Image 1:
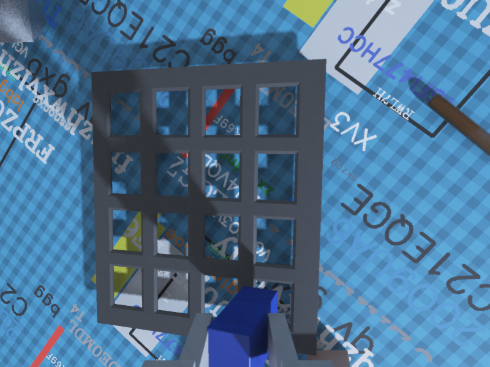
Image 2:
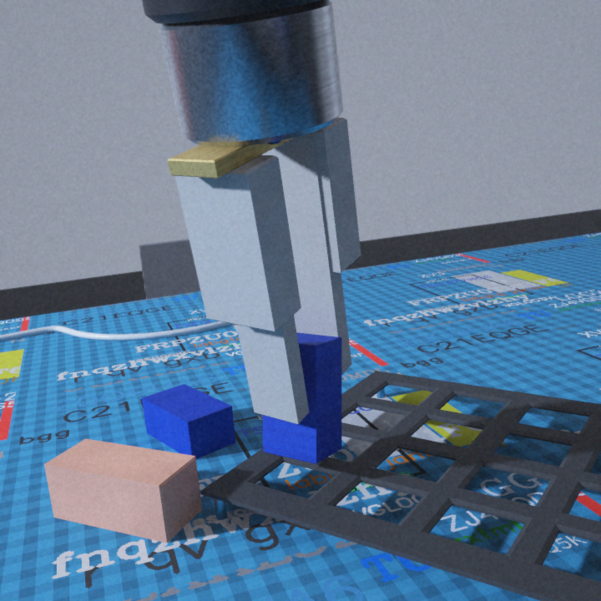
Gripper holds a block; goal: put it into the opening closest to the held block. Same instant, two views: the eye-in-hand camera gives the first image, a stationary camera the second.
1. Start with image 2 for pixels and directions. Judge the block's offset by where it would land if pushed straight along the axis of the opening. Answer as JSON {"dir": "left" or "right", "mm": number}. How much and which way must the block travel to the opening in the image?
{"dir": "left", "mm": 4.5}
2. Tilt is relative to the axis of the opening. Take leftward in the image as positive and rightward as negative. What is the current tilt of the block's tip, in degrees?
4°
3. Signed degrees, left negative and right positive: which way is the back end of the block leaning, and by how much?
+4°
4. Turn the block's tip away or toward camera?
away
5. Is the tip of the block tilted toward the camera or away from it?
toward
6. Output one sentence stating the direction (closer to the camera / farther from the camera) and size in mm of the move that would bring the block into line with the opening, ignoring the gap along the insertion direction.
Move it 4.7 mm closer to the camera.
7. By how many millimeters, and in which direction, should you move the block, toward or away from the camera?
4.7 mm toward the camera
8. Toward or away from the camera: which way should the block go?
Toward the camera
